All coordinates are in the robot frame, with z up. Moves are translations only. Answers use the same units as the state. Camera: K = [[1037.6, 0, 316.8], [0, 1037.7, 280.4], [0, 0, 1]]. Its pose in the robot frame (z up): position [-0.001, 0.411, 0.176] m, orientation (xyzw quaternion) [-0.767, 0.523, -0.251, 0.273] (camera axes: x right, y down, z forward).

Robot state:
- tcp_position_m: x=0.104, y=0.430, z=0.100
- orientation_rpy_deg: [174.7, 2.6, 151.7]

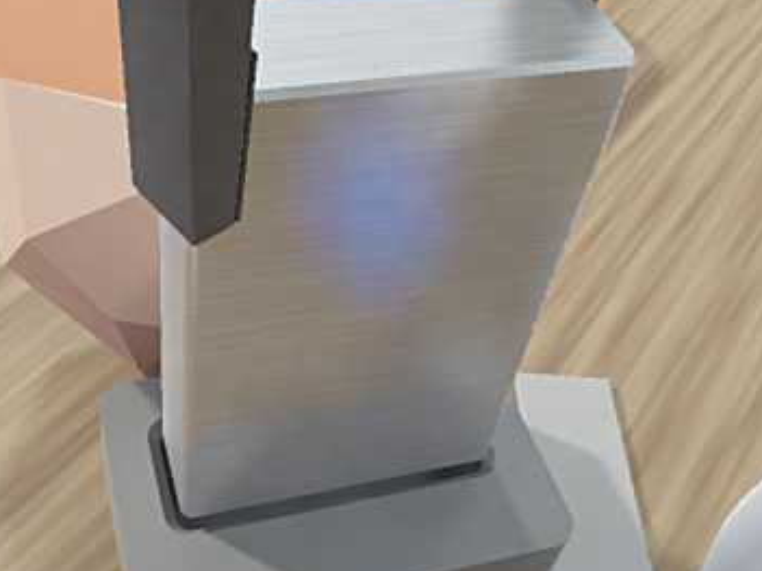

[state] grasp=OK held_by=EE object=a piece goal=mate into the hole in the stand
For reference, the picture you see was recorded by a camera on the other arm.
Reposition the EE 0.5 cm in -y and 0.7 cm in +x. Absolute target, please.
x=0.111, y=0.425, z=0.100
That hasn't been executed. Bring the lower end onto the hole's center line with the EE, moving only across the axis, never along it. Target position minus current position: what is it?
x=0.000, y=0.000, z=0.000
